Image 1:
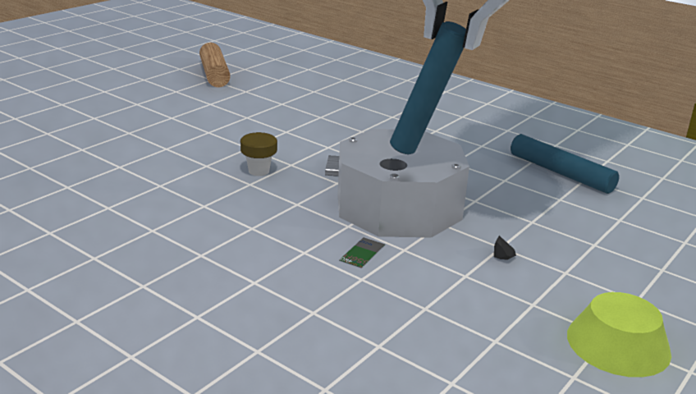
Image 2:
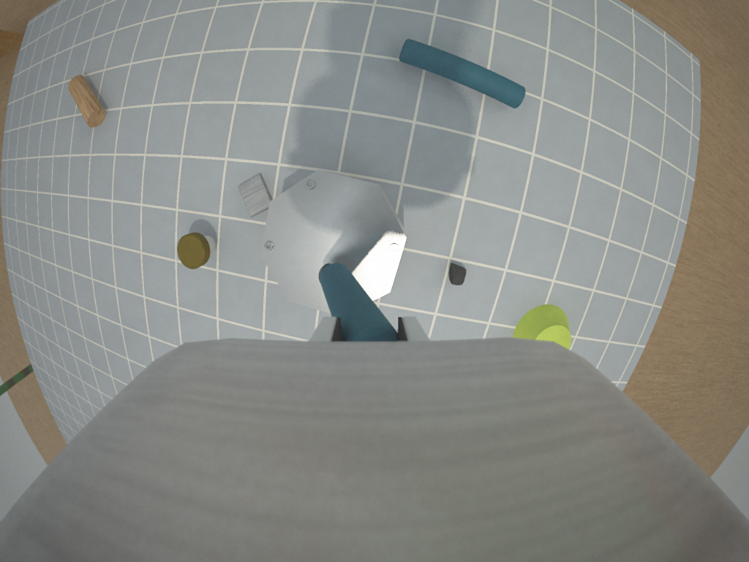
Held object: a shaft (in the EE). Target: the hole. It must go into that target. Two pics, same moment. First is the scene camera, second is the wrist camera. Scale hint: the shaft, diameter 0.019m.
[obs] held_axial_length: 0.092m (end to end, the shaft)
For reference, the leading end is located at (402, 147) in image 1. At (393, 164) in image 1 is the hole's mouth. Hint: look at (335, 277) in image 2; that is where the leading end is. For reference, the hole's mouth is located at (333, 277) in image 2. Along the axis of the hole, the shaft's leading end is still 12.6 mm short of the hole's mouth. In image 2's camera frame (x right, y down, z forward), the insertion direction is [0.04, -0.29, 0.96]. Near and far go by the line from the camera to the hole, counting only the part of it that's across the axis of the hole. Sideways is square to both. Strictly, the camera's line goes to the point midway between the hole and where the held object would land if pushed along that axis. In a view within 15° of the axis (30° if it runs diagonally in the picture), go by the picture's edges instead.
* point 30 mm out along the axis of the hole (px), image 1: (396, 124)
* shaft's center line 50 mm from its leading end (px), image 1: (430, 85)
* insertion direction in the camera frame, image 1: [-0.05, 0.88, 0.46]
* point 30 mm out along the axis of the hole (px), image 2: (323, 293)
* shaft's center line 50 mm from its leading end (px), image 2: (350, 306)
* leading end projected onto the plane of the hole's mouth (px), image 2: (338, 271)
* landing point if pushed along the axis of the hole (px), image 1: (400, 164)

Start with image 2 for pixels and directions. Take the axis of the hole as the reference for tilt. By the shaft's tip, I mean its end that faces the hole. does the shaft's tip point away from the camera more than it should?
yes

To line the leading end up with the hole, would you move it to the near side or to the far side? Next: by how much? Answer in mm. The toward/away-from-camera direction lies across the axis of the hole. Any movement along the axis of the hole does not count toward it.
far side, 5 mm

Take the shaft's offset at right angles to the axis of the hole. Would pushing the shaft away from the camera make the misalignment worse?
No
